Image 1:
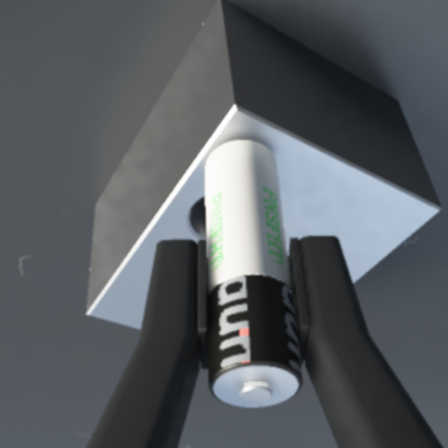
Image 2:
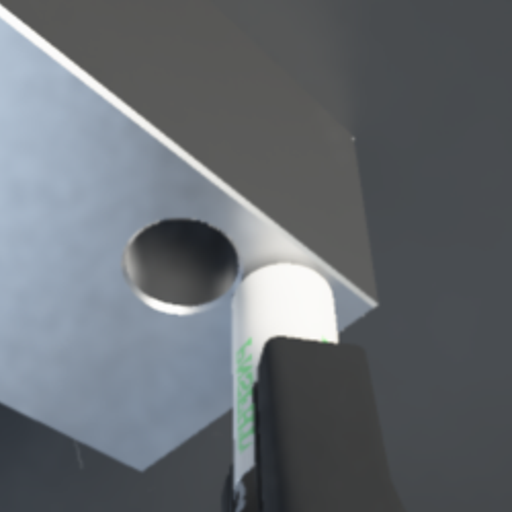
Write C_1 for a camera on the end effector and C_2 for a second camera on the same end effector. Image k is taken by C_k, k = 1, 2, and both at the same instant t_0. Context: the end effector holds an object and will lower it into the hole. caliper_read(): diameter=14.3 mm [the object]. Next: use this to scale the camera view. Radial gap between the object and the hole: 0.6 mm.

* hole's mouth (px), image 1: (224,219)
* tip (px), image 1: (241,167)
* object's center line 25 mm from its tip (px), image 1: (247,262)
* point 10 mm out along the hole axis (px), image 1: (227,253)
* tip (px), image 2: (282,303)
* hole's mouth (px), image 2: (182,268)
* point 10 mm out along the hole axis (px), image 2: (181,321)
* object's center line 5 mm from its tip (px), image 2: (283,327)
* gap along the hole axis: 0.4 mm
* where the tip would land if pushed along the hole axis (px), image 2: (281,301)
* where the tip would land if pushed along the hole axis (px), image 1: (241,166)
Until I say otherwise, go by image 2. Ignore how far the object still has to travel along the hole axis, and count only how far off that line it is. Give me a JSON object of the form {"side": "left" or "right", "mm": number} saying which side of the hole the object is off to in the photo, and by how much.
{"side": "right", "mm": 13.8}
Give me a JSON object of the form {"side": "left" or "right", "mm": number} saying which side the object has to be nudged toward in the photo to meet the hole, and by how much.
{"side": "left", "mm": 13.8}
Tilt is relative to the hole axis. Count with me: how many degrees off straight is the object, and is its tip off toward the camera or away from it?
2.6 degrees, away from the camera.
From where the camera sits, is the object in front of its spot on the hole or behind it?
behind
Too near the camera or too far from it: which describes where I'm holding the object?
Too far from it.
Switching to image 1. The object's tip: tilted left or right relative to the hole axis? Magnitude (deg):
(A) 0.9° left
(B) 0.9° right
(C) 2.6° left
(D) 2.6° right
D
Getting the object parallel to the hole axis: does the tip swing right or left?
left
